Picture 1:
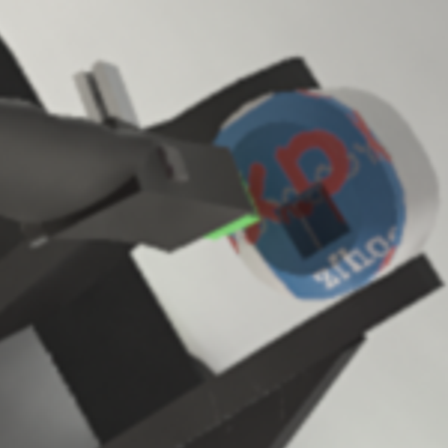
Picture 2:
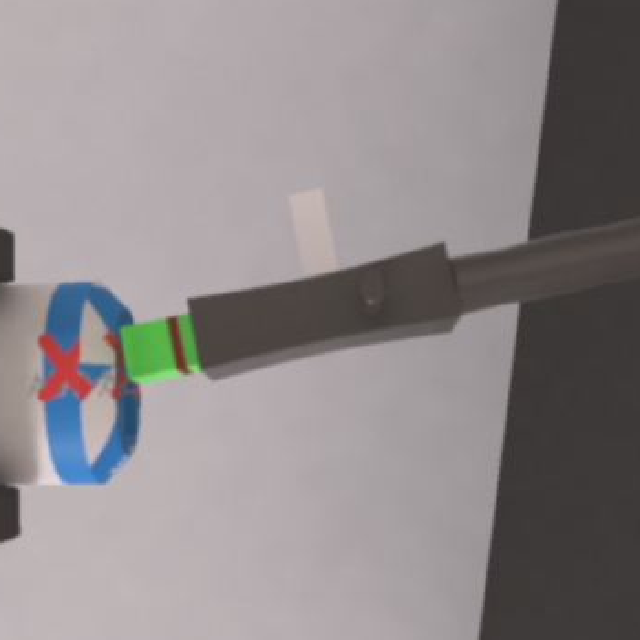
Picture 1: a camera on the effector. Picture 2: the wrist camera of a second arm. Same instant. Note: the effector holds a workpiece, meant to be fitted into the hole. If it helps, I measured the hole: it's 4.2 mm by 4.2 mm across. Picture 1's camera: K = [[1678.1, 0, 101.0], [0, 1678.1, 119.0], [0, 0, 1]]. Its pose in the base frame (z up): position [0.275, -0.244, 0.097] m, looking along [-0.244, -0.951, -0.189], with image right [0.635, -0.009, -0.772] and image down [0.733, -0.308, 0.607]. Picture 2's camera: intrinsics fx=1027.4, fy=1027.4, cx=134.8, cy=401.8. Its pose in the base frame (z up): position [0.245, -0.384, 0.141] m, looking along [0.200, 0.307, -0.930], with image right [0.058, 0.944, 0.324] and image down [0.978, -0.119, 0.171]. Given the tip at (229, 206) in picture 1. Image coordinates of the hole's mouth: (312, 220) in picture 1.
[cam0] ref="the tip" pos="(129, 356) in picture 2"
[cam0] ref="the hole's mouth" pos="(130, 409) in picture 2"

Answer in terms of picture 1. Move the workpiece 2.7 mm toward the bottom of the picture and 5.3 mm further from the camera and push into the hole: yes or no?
No. That move goes the wrong way. Swing the workpiece's tail end 10° toward the bottom of the picture, pivoting on its tip. Roll it 6° anticlockwise, as seen from its tail end. Shift the workpiece 2.7 mm toward the bottom of the picture and 5.3 mm nearer to the camera. Then guide it straight in.
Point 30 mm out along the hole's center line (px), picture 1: (155, 274)
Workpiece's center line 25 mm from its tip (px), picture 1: (60, 173)
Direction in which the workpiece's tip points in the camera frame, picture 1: [0.47, 0.12, 0.88]
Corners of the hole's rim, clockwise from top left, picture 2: (123, 382), (135, 382), (136, 435), (124, 439)
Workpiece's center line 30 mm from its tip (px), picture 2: (561, 264)
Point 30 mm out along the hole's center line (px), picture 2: (545, 404)
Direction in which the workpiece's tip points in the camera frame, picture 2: [-0.96, 0.20, 0.19]
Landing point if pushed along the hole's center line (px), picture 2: (115, 357)
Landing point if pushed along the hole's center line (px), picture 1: (233, 205)

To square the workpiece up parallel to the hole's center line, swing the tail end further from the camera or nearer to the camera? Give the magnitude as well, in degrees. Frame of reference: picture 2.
Nearer, 1°
